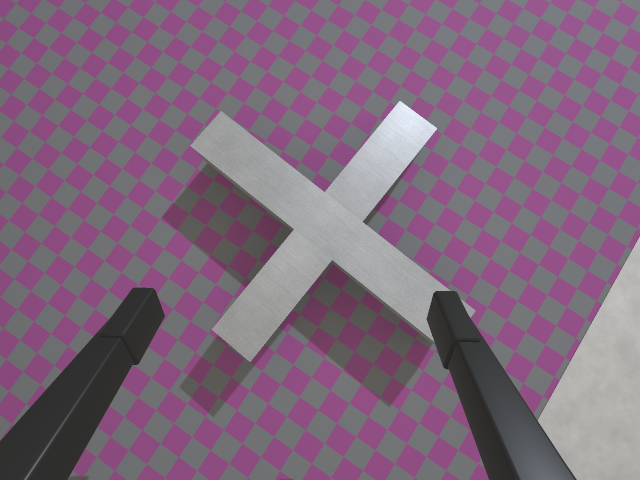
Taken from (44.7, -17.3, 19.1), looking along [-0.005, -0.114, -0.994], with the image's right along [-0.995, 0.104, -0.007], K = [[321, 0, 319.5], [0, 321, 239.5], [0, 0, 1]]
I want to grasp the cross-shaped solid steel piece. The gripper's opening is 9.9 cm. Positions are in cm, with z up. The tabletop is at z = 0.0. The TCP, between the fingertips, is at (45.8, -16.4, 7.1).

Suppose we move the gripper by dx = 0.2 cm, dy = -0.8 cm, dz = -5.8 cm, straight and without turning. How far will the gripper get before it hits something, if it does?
About 4.1 cm

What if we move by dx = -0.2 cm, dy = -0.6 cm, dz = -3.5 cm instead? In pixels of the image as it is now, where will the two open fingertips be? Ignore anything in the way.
(200, 283) and (407, 285)

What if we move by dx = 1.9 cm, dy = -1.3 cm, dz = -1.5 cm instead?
(131, 274) and (366, 276)

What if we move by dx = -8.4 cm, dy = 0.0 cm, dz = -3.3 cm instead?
(373, 278) and (583, 280)

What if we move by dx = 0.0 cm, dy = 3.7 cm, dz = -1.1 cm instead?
(179, 395) and (433, 398)

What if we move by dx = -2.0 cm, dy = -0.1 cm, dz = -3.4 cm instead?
(239, 290) and (448, 292)

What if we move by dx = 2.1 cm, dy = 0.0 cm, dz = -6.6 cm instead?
(182, 297) and (354, 299)

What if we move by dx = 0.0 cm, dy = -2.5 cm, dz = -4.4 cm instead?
(201, 247) and (394, 249)
